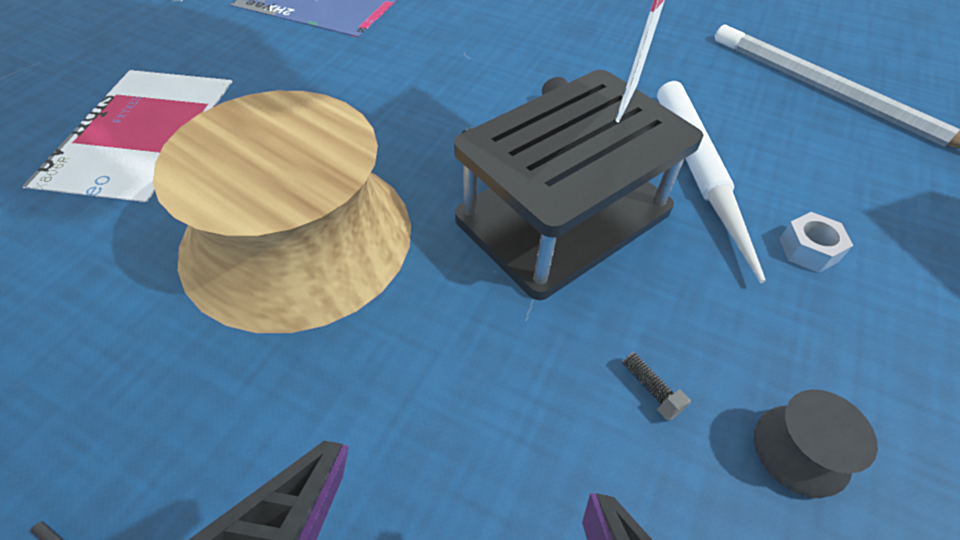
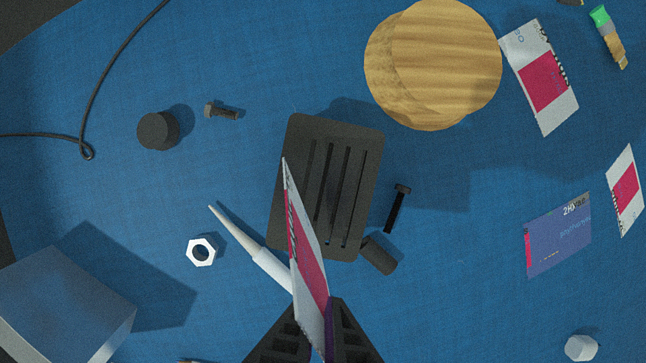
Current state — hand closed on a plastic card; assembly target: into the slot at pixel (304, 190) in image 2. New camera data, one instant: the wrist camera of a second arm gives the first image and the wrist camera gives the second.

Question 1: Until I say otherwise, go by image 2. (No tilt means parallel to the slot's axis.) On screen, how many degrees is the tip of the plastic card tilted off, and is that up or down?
21°, up
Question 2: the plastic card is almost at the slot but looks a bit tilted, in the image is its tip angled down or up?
its tip is angled up.
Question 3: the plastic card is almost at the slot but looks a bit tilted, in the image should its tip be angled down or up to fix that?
its tip should be angled down.
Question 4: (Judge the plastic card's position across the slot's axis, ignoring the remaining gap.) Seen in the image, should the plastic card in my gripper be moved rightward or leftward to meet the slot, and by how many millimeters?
Rightward, 1 mm
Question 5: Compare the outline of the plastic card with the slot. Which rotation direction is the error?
Counterclockwise
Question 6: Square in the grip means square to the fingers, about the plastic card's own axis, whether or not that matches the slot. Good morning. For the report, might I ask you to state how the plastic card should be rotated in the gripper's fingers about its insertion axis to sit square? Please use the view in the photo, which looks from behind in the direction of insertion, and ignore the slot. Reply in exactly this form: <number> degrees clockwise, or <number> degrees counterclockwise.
28 degrees clockwise
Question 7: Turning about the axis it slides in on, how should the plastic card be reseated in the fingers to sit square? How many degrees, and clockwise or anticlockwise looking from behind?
28 degrees clockwise
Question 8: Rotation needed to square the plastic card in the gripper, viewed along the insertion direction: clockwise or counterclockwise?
Clockwise
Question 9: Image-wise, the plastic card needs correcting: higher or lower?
Higher
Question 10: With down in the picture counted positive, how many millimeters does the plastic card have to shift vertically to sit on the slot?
-4 mm
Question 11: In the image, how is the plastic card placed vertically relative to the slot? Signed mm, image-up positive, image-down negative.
-4 mm
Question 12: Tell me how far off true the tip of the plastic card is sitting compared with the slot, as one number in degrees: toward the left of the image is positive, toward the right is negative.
6°
